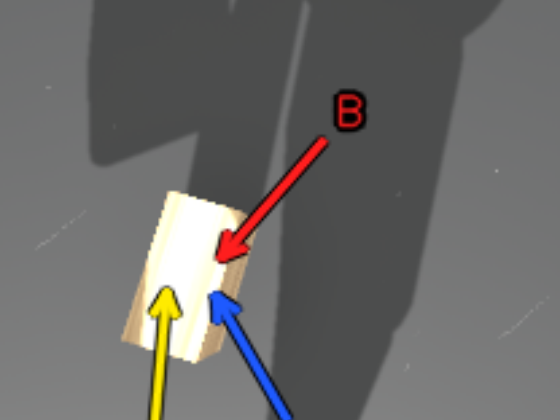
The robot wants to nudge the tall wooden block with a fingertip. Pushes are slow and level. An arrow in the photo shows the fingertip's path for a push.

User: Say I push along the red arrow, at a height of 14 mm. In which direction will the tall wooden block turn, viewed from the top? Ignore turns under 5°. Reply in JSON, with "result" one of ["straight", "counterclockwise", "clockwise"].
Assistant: {"result": "straight"}
